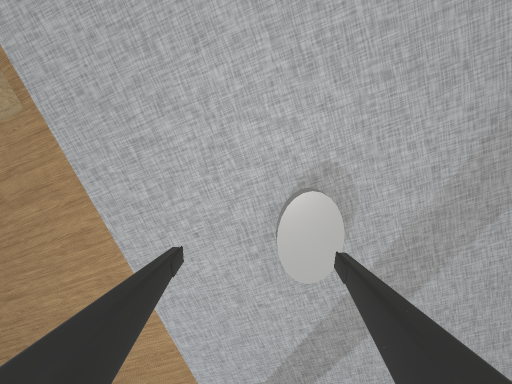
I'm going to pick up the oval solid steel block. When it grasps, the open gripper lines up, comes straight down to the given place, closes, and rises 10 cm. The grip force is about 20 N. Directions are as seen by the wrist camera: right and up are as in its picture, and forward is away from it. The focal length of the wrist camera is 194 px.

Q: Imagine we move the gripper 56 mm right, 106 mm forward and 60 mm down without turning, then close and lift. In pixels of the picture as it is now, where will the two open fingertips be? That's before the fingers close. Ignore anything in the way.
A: (265, 276) and (346, 279)

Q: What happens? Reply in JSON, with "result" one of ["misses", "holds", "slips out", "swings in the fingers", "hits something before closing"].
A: {"result": "slips out"}

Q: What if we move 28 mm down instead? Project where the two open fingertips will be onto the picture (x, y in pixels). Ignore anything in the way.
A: (183, 299) and (334, 305)

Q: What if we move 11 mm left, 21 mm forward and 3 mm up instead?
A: (179, 241) and (307, 245)
